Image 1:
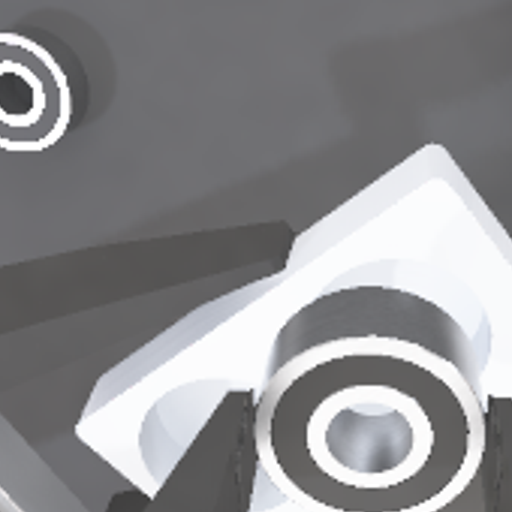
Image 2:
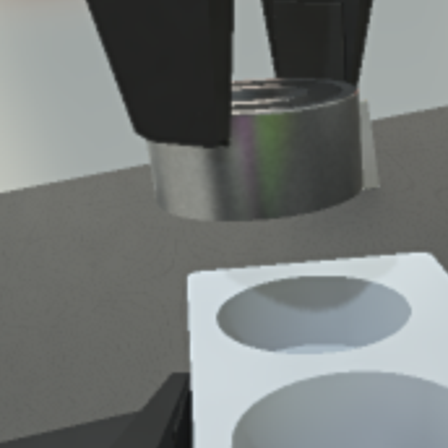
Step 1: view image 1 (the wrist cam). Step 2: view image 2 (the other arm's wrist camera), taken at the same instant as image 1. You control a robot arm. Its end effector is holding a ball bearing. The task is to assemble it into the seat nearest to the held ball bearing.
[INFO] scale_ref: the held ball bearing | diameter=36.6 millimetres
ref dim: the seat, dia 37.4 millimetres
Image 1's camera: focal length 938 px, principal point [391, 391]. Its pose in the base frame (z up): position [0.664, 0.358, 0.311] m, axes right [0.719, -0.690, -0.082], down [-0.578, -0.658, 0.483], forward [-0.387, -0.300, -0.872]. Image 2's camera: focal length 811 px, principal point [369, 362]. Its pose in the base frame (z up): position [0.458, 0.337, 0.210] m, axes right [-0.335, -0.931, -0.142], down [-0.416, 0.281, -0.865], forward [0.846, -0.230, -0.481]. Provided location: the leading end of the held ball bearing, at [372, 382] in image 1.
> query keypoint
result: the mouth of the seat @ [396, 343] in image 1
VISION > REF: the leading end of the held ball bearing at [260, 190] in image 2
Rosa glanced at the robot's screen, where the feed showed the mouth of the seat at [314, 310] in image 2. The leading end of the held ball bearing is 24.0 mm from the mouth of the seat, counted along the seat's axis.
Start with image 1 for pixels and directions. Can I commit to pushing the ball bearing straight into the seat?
Not yet. Move the ball bearing 4.3 mm to the right and 7.2 mm further from the camera. Then push it straight in.
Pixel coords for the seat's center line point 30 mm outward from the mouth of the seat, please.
[397, 437]
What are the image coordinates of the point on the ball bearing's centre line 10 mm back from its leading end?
[370, 415]
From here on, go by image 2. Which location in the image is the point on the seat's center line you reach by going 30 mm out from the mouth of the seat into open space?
[306, 154]
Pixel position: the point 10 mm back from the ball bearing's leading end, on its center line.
[254, 133]
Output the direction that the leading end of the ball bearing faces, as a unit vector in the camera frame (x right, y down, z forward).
[0.04, 0.89, 0.46]
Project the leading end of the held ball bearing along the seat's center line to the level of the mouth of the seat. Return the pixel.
[270, 313]
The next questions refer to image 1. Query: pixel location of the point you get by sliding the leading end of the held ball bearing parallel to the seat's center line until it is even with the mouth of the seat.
[374, 311]
